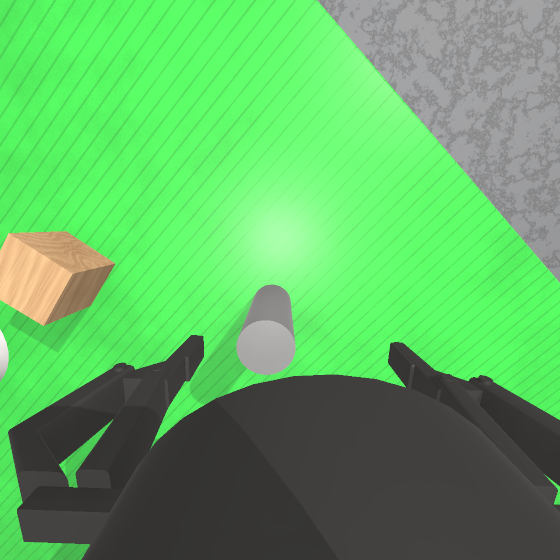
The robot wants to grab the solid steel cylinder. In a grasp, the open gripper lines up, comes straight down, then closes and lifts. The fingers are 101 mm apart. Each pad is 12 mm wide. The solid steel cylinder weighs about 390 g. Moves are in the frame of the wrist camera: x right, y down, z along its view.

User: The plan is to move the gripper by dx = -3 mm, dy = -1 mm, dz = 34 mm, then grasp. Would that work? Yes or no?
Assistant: No
